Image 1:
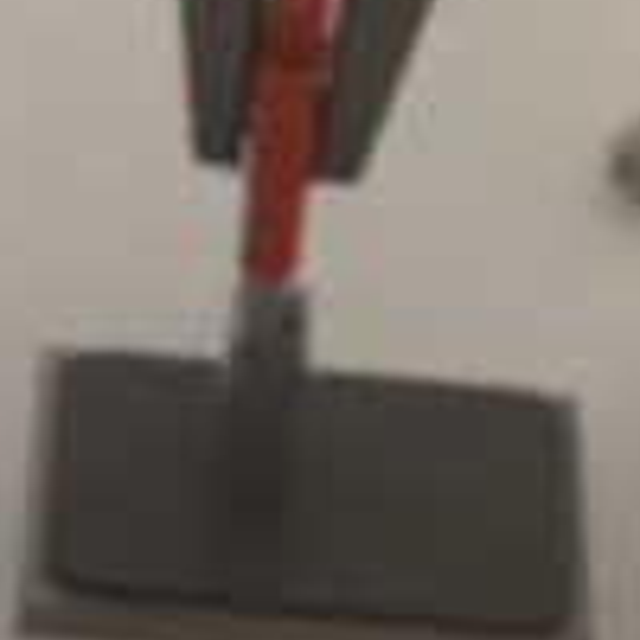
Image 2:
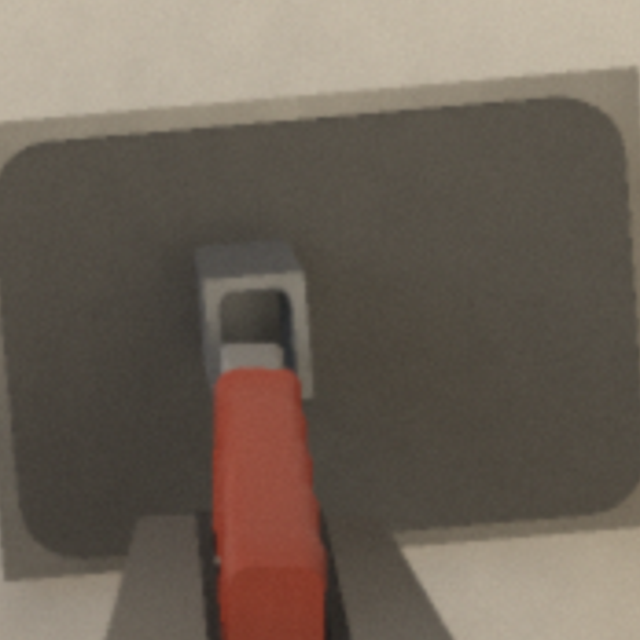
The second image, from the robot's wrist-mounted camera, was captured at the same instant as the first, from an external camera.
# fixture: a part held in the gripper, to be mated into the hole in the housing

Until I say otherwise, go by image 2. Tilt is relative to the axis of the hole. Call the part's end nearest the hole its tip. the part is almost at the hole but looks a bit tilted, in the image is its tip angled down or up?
its tip is angled up.
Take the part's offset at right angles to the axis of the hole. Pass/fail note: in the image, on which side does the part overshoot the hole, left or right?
Left
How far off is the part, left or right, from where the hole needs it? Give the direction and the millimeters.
0.9 mm left
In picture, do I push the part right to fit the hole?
Yes
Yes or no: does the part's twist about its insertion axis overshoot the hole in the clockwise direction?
Yes
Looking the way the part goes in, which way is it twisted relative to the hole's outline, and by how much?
Clockwise, 5°
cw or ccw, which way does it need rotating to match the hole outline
ccw
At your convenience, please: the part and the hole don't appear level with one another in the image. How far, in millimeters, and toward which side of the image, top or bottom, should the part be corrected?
Toward the top, 3.7 mm
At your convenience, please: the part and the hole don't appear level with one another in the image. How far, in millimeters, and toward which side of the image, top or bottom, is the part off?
Toward the bottom, 3.7 mm
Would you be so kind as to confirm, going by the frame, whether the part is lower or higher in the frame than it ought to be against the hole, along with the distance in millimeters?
Lower, 3.7 mm
